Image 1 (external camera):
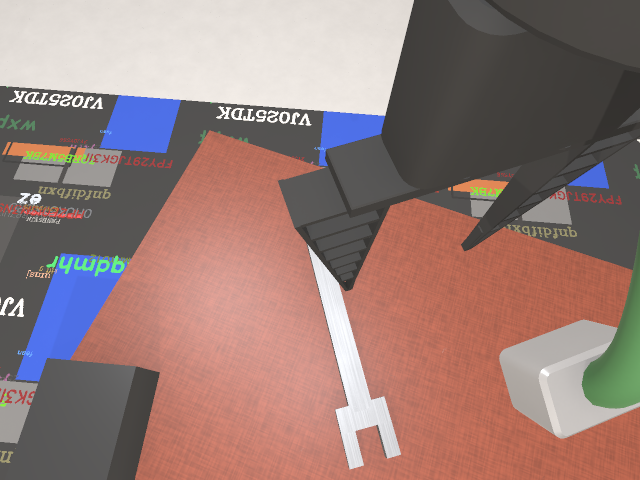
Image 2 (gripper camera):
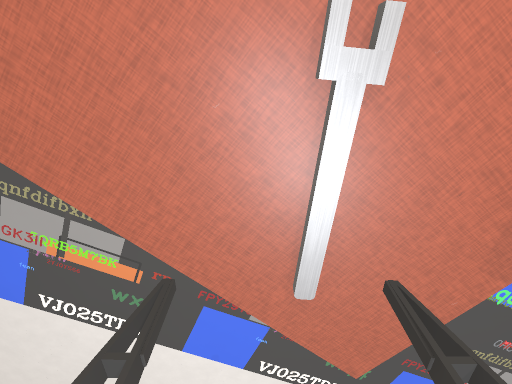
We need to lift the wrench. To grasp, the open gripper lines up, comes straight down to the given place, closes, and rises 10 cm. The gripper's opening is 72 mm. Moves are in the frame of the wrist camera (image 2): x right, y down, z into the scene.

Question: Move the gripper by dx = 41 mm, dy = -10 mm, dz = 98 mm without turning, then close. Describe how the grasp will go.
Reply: It's held firmly, and lifts cleanly.
